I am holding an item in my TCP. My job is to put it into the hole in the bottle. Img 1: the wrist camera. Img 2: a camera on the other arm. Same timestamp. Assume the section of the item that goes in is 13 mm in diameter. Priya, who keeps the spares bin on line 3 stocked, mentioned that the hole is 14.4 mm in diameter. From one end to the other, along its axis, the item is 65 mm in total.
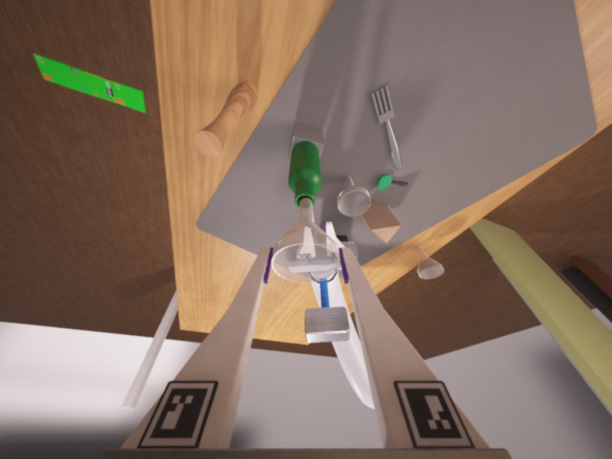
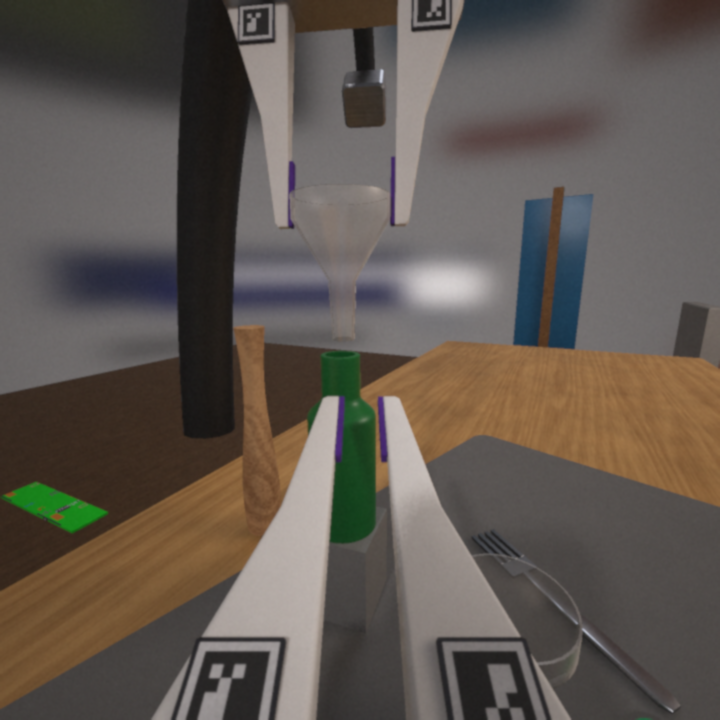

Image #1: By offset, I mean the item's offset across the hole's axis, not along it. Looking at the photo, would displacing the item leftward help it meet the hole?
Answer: Yes

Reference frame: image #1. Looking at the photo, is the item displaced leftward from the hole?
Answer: No

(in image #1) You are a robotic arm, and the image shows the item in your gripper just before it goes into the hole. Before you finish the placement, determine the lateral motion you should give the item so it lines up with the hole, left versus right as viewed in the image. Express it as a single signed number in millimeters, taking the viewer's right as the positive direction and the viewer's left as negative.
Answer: -1 mm

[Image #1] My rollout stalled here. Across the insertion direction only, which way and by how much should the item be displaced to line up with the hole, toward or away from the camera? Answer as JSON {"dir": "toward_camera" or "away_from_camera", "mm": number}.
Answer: {"dir": "away_from_camera", "mm": 4}
